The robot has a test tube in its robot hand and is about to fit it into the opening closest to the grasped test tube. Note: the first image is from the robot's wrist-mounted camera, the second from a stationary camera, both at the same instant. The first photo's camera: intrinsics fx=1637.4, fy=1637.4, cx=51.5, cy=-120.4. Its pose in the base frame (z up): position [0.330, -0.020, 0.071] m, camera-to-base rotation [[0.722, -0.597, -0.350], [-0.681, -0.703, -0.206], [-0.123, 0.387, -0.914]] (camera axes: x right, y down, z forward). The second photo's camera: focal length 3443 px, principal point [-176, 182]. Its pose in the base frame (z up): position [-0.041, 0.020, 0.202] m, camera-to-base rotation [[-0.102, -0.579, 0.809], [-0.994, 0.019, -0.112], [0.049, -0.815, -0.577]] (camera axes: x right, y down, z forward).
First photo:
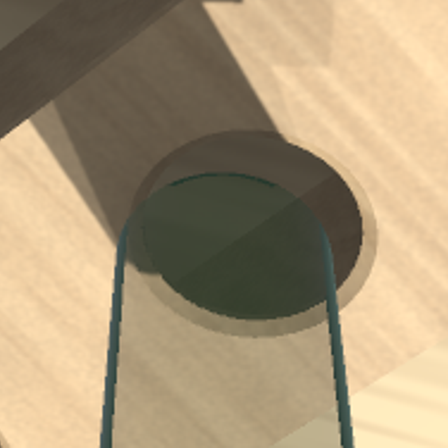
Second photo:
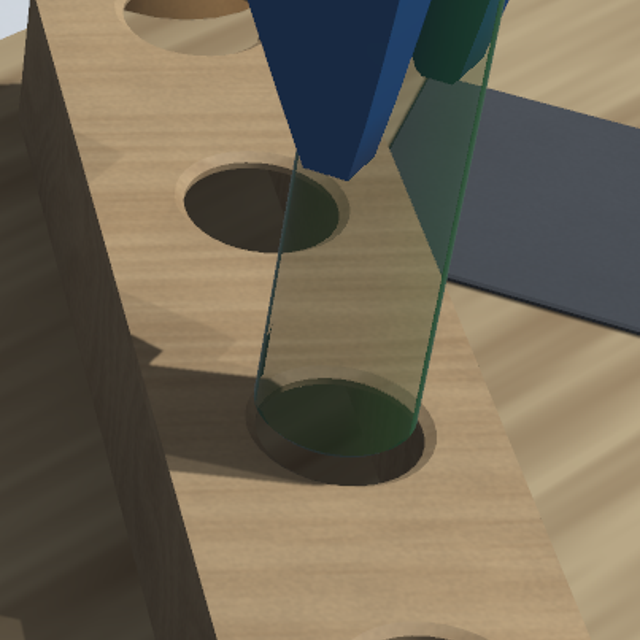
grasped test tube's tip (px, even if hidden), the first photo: [223, 257]
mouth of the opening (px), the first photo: [251, 236]
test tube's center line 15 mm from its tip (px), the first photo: [224, 366]
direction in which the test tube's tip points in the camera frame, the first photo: [0.09, -0.39, 0.92]
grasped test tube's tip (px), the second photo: [334, 411]
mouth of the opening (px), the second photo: [340, 425]
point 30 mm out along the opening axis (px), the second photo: [376, 223]
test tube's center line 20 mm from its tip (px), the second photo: [360, 274]
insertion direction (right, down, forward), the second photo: [-0.05, 0.82, 0.58]
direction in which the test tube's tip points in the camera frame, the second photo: [-0.07, 0.83, 0.55]
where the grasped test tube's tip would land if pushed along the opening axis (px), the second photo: [330, 435]
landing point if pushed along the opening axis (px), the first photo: [224, 234]

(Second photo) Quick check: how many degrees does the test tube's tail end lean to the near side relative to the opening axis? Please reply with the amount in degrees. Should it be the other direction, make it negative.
-2

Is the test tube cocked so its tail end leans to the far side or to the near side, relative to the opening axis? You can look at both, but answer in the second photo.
far side

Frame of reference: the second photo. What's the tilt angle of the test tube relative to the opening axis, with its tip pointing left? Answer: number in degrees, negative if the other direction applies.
1

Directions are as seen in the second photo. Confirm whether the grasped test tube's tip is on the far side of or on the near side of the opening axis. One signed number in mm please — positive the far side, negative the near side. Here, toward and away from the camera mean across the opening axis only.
-2.3

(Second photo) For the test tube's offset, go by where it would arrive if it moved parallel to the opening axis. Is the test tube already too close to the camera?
Yes

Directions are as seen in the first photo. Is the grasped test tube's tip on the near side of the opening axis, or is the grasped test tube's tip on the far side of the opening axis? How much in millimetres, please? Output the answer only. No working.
near side, 0.1 mm
